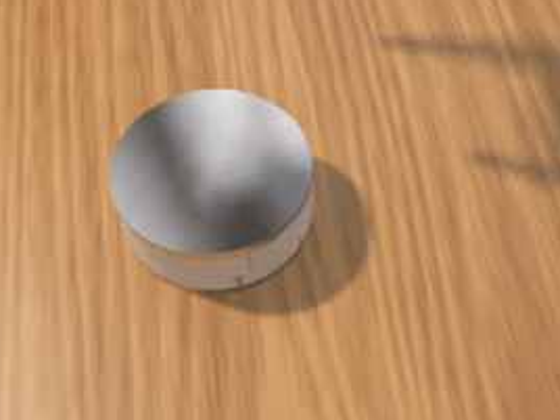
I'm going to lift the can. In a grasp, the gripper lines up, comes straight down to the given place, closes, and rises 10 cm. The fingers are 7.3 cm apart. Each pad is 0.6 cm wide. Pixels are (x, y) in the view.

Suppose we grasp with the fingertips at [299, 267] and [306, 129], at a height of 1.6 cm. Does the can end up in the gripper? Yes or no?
No
